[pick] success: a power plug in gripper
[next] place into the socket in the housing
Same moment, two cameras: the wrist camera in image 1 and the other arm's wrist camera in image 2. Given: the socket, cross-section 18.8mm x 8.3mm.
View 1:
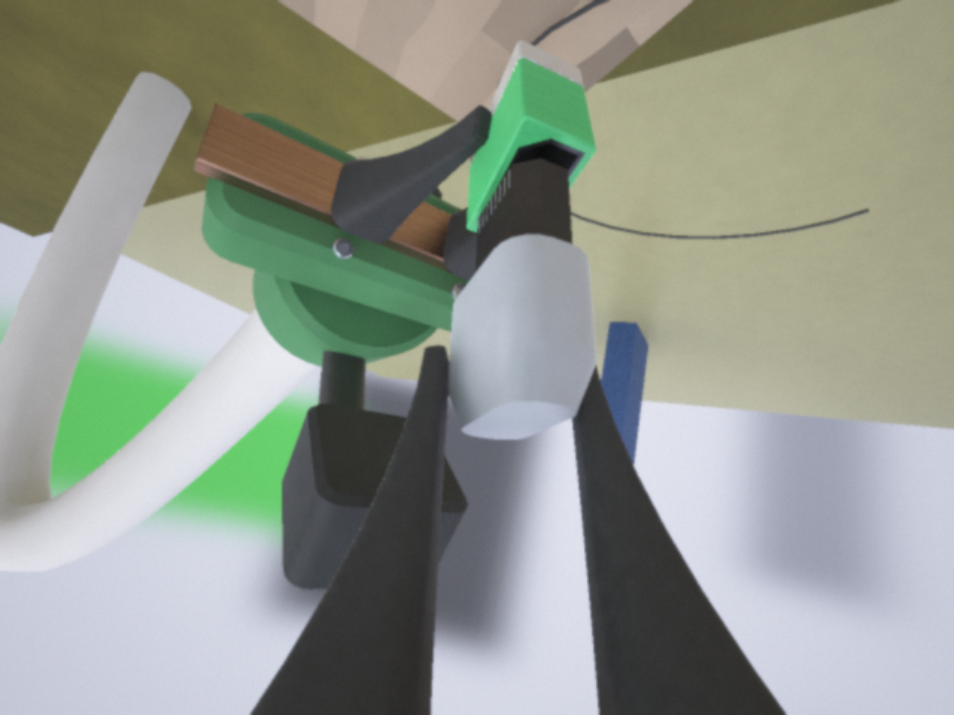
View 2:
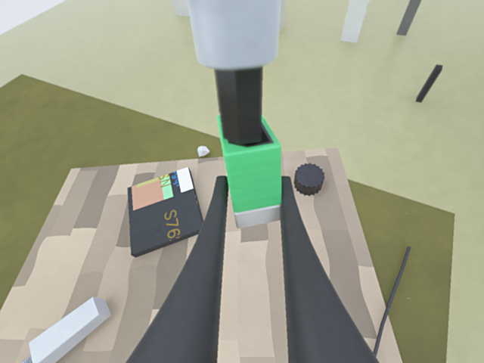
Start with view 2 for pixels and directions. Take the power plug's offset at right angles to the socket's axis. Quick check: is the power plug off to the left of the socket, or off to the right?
It's off to the left.

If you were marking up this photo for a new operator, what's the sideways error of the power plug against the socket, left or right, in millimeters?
Left, 1.6 mm

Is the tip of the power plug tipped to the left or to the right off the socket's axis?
Left

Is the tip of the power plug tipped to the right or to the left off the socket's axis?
Left

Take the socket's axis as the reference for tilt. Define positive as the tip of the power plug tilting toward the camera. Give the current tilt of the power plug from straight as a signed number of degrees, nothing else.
-8

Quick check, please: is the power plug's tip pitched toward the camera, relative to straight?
No
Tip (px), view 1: (515, 199)
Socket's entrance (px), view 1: (526, 193)
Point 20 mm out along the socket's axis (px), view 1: (531, 285)
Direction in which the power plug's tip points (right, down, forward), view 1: [0.03, -0.91, 0.42]
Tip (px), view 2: (237, 122)
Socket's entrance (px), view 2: (244, 127)
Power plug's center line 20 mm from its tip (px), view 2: (231, 25)
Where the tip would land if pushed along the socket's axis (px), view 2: (238, 129)
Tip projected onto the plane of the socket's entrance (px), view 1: (515, 192)

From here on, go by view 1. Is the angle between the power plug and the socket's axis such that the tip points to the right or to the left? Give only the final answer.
Right
